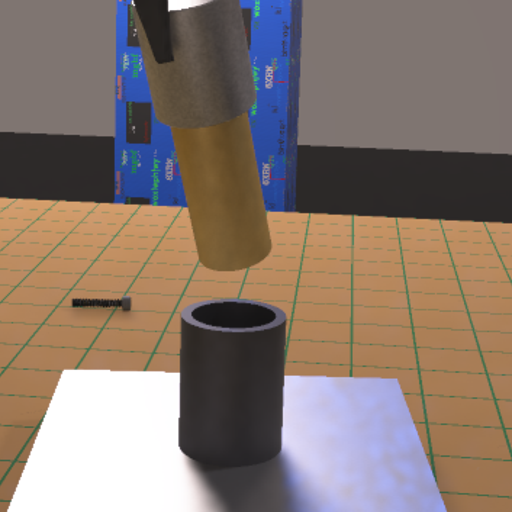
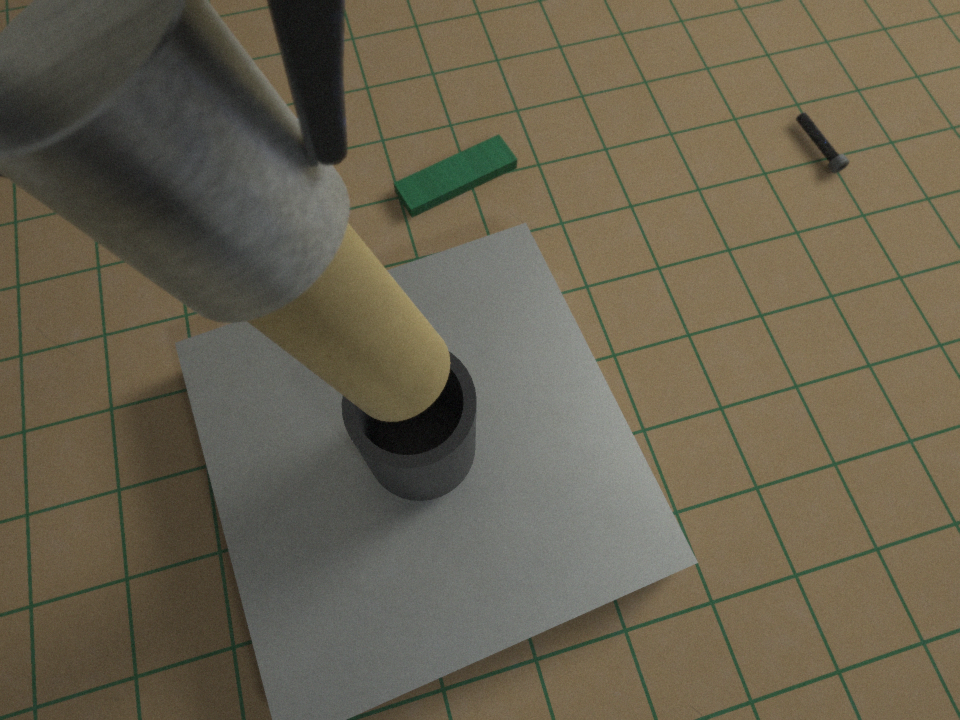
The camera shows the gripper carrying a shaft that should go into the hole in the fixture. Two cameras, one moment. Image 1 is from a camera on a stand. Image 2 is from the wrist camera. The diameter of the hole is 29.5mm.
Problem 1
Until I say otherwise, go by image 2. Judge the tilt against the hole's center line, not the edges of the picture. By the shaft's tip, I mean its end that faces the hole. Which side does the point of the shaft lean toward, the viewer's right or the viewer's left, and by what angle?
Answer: The viewer's right, 17°
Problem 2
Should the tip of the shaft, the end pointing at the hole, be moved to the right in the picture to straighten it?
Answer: No
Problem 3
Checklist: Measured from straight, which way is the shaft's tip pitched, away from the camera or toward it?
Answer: The tip is pitched 10° toward the camera.
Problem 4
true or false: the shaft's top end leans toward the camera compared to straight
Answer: false
